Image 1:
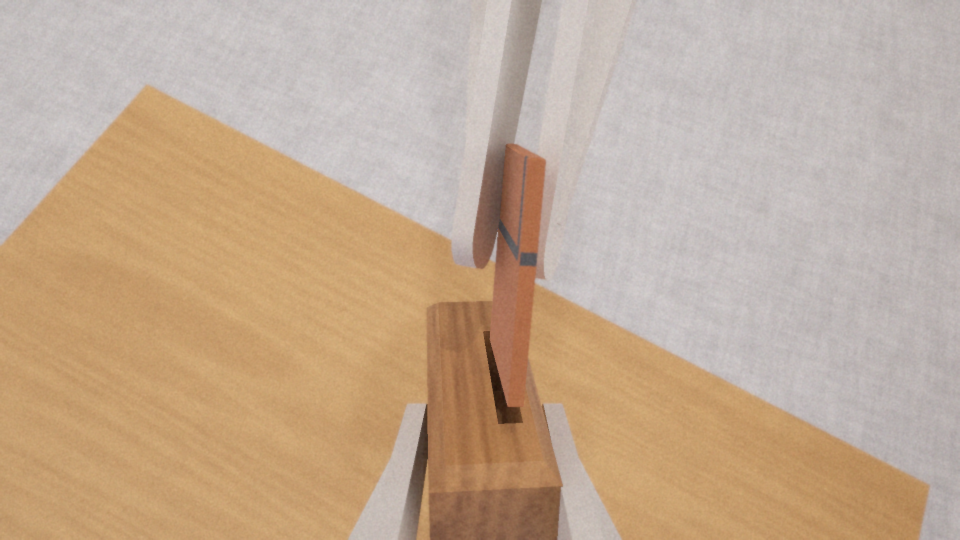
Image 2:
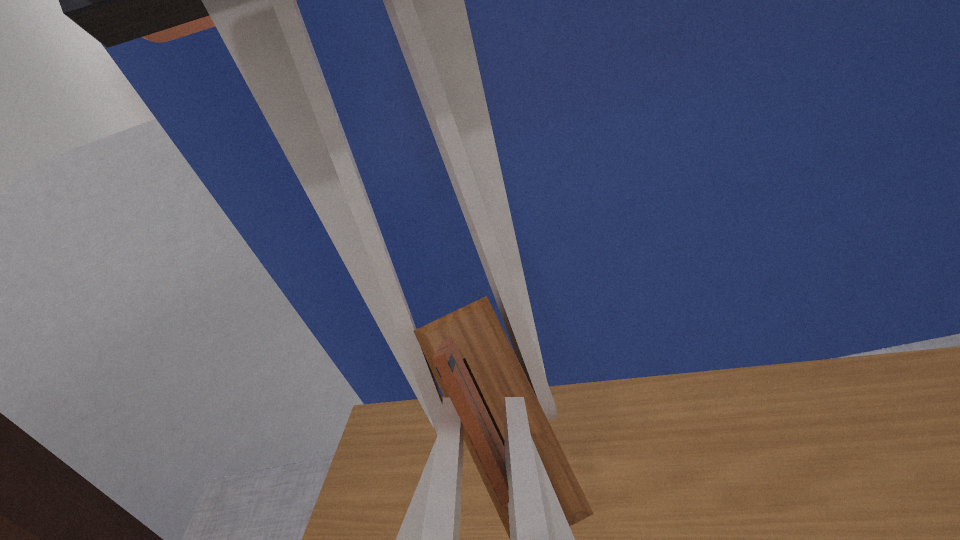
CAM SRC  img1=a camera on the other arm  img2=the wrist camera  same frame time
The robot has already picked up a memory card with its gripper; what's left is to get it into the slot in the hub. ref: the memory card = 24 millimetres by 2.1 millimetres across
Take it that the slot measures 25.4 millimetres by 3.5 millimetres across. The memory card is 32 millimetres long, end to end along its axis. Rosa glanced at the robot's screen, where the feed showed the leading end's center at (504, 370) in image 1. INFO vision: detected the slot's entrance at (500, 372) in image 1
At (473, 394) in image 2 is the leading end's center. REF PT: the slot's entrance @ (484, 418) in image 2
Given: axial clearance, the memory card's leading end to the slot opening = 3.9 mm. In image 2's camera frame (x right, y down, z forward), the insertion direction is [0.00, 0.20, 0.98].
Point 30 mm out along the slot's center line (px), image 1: (506, 189)
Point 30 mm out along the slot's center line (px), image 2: (484, 421)
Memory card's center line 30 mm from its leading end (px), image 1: (521, 164)
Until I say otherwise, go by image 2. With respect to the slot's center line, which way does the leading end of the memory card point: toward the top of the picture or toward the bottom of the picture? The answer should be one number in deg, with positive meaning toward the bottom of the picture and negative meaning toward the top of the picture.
-10.7
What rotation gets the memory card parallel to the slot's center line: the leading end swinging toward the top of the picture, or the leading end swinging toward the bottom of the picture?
Down
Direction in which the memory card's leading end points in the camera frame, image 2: [-0.02, 0.02, 1.00]
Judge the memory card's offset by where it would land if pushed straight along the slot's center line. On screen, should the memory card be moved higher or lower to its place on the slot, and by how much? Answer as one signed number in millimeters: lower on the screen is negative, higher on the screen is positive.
-4.8 mm
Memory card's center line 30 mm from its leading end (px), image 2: (472, 426)
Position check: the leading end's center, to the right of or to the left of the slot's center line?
Left
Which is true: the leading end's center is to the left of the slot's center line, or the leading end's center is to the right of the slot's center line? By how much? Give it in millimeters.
Left, 2.2 mm
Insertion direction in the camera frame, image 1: [-0.02, 0.90, 0.44]
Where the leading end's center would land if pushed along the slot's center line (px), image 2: (473, 394)
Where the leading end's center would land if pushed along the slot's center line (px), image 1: (503, 391)
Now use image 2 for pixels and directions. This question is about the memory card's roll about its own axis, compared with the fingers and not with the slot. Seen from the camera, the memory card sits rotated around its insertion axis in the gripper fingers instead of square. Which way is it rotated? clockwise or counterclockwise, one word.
counterclockwise
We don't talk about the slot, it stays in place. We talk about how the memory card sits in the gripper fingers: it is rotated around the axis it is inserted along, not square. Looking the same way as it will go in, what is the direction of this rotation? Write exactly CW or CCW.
CCW
